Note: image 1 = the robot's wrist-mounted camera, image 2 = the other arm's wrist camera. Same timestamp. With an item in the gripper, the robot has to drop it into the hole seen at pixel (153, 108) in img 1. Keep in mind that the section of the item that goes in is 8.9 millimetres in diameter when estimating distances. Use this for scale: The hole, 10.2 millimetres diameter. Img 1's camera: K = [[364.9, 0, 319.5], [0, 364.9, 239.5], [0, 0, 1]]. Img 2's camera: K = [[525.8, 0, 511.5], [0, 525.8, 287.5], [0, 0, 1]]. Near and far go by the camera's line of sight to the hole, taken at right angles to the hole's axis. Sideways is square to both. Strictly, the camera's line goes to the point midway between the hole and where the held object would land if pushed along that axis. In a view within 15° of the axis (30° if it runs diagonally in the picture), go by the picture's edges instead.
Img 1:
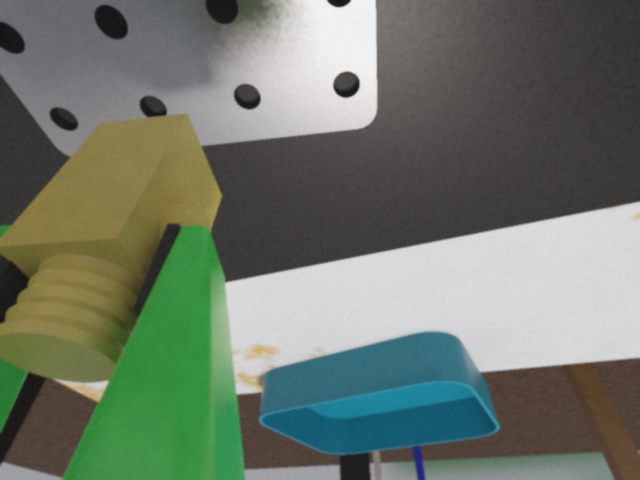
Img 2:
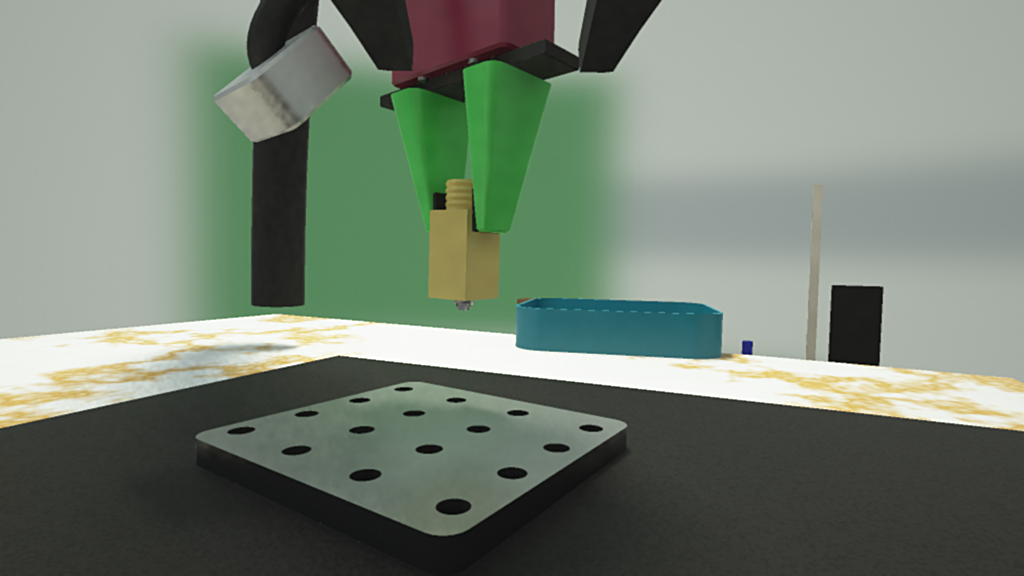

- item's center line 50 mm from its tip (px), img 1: (87, 307)
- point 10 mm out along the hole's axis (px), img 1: (144, 121)
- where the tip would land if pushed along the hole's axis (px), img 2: (462, 407)
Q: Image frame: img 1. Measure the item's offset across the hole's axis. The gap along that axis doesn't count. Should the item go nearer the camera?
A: No
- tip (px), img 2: (463, 309)
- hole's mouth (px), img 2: (517, 412)
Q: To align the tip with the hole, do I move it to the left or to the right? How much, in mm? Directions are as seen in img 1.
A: left, 10.6 mm
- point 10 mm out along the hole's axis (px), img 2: (518, 391)
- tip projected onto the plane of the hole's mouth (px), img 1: (209, 76)
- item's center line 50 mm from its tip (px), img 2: (466, 203)
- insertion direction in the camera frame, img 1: [0.01, -0.73, 0.68]
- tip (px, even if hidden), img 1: (172, 150)
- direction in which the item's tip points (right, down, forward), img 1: [0.03, -0.73, 0.68]
